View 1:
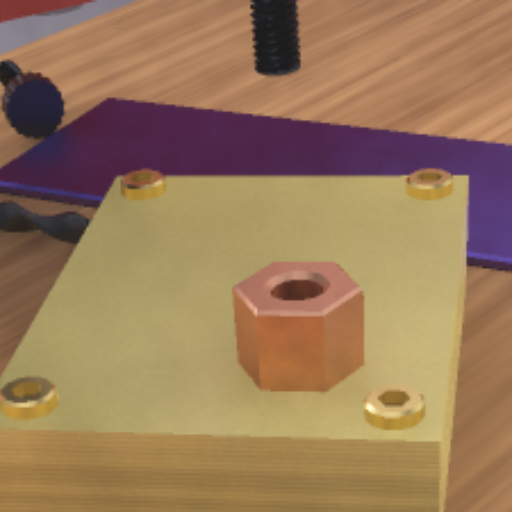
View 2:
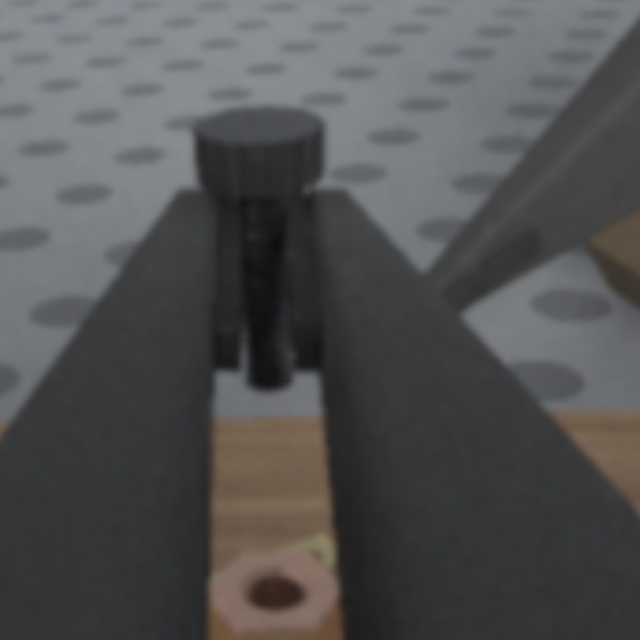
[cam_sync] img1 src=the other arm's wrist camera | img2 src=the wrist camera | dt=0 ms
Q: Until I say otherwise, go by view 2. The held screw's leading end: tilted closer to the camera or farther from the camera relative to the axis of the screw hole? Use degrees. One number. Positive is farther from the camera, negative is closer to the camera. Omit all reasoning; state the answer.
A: +0.1
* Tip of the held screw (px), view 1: [277, 68]
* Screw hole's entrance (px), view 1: [297, 285]
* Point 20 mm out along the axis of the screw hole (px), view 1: [288, 113]
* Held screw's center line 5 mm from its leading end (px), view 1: [274, 19]
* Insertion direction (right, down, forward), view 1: [0.07, 0.77, 0.63]
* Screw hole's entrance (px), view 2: [275, 588]
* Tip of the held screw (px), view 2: [268, 382]
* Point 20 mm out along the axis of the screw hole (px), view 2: [265, 421]
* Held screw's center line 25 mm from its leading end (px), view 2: [258, 138]
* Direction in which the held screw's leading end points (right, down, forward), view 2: [0.07, 0.94, 0.35]
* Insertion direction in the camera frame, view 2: [0.08, 0.94, 0.34]
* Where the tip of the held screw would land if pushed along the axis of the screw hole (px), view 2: [280, 592]
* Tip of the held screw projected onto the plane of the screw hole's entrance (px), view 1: [289, 285]
